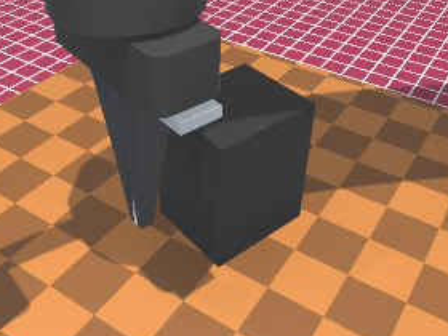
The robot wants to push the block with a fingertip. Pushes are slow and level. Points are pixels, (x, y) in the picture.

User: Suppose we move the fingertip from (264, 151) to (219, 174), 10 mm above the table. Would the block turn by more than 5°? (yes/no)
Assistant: yes
